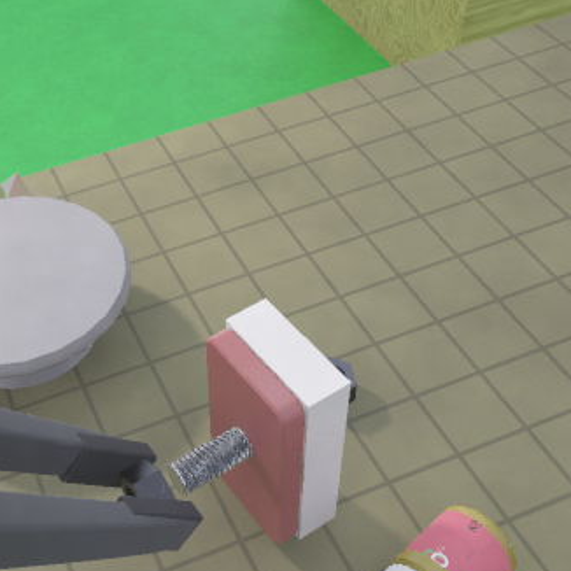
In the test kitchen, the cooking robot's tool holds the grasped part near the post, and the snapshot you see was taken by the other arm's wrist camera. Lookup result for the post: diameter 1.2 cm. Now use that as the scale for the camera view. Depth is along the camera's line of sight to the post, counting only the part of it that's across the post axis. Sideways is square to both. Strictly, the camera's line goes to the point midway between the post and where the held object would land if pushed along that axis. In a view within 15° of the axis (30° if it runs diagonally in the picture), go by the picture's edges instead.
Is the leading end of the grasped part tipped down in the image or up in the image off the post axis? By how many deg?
0°
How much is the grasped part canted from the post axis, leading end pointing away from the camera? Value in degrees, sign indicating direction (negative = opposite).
0
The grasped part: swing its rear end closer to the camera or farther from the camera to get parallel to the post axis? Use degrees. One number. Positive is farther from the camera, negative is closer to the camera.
0
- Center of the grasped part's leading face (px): (162, 488)
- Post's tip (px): (176, 480)
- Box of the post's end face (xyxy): [166, 464, 185, 496]
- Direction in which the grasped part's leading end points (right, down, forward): [0.85, -0.42, 0.32]
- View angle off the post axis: 75°
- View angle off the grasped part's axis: 76°
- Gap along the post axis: 5.4 mm
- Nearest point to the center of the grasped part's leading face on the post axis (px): (162, 488)
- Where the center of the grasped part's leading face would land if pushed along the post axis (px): (175, 480)
